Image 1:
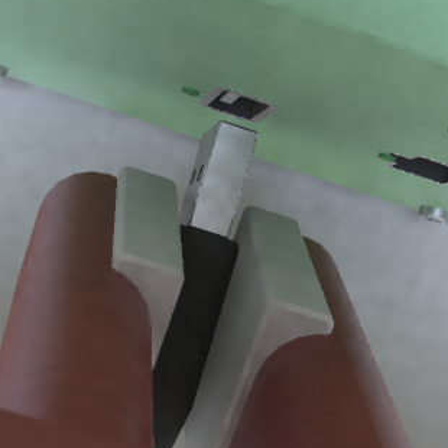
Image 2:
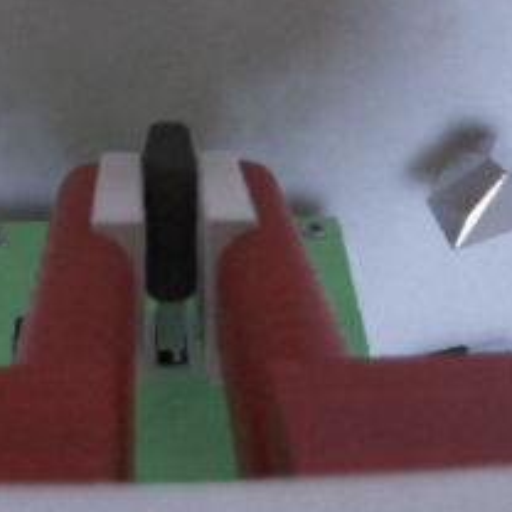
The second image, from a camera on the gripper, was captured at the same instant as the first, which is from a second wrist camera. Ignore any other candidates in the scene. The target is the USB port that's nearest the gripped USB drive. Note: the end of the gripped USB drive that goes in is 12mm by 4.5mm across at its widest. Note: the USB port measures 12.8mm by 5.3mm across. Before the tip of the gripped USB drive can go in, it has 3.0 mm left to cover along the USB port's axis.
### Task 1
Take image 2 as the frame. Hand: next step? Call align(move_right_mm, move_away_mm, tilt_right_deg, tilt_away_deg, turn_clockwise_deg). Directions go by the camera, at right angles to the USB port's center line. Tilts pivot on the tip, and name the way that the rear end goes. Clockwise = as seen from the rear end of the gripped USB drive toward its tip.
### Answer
align(0.1, -0.1, 0, 0, 0)

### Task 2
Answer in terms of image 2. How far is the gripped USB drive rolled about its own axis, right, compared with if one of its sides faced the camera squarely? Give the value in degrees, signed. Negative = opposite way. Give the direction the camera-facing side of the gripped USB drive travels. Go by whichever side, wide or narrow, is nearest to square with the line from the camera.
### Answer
1
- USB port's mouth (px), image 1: (237, 105)
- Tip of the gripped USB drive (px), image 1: (230, 132)
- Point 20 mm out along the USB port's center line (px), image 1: (185, 278)
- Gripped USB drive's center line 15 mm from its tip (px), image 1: (192, 261)
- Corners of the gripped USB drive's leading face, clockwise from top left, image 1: (203, 132), (220, 118), (259, 132), (240, 144)
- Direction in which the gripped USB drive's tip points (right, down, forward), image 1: [0.28, -0.96, 0.01]
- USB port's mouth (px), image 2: (171, 337)
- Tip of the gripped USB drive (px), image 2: (170, 324)
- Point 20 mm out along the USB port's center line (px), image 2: (170, 247)
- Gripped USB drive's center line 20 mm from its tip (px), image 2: (169, 232)
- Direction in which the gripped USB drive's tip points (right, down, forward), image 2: [-0.02, 0.74, 0.67]
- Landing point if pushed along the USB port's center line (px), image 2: (170, 337)
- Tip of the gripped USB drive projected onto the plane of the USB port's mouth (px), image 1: (238, 106)
